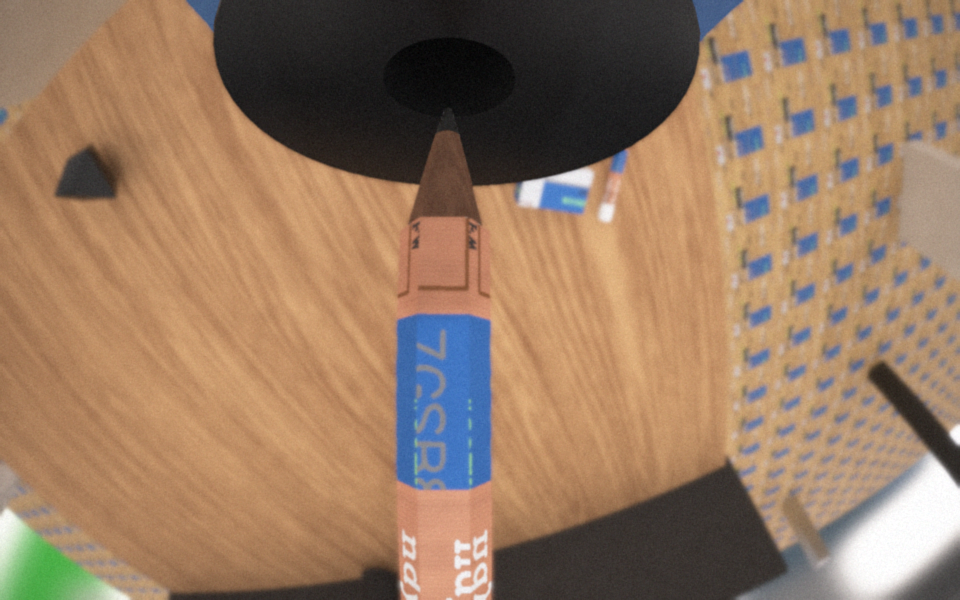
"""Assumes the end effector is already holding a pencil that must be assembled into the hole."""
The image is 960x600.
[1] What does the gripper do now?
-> It's lined up and straight, so push it straight in.
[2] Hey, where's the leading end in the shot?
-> [448, 109]
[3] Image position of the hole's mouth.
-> [449, 81]
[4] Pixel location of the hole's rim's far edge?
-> [447, 116]
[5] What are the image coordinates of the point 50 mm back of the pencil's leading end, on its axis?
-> [444, 506]
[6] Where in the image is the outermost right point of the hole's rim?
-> [514, 84]
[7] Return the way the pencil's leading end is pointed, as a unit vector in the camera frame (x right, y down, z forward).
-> [0.00, -0.98, 0.18]
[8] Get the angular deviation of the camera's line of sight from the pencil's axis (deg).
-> 55°
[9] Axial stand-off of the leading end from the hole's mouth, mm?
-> 5 mm
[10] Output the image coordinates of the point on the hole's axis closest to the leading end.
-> [448, 109]
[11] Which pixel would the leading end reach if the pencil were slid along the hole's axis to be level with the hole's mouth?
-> [449, 81]
